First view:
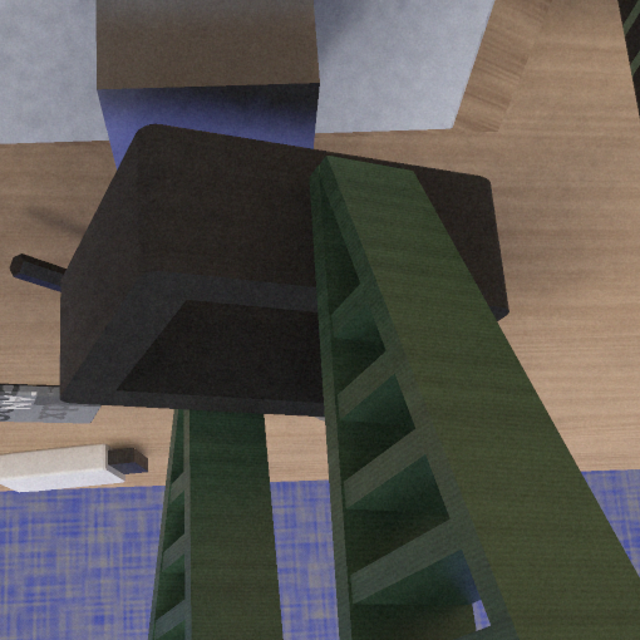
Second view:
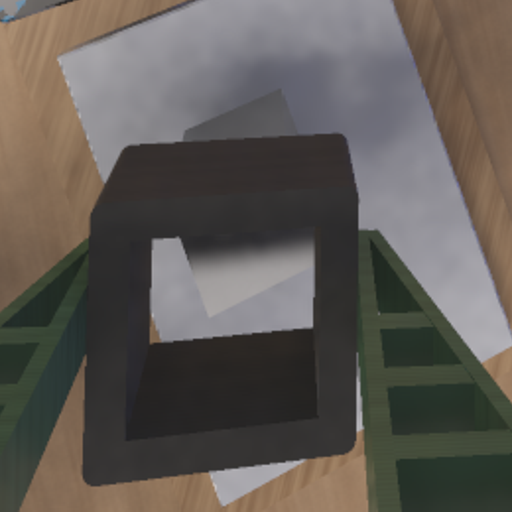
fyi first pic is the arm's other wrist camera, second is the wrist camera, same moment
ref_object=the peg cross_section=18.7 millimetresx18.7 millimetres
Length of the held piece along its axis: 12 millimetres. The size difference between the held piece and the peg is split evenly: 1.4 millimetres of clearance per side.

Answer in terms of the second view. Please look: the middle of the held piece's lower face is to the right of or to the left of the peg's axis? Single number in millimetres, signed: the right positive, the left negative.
-1.7
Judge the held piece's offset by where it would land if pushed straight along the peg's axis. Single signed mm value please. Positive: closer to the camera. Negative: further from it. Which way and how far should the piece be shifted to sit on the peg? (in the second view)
-3.7
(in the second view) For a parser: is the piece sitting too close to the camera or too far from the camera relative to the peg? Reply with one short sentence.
It is too close to the camera.
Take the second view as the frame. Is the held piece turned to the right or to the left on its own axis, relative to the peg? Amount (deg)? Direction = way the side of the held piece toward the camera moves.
Right, 21°
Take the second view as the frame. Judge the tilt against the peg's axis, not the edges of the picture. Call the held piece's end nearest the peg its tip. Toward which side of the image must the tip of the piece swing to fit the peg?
Left
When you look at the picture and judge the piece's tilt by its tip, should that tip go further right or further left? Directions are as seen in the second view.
The tip should go further left.
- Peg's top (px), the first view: (213, 141)
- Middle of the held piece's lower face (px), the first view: (262, 233)
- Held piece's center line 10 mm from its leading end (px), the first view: (268, 338)
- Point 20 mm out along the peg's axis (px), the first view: (222, 347)
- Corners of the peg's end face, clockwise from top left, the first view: (96, 89), (320, 82), (309, 184), (122, 191)
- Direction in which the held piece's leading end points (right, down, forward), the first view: [-0.07, -0.93, 0.35]
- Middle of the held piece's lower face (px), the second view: (234, 252)
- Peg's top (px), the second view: (247, 230)
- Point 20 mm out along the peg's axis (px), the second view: (242, 350)
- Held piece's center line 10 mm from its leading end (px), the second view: (227, 316)
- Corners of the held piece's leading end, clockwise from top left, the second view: (120, 144), (347, 131), (344, 357), (113, 381)
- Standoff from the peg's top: 9.5 mm
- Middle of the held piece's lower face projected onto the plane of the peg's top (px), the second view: (237, 206)
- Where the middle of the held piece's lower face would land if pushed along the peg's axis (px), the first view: (257, 139)
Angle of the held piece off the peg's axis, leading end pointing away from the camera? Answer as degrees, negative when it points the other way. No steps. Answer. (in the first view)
2
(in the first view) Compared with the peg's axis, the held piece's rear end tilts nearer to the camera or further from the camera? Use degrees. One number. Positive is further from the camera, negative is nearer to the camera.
-2
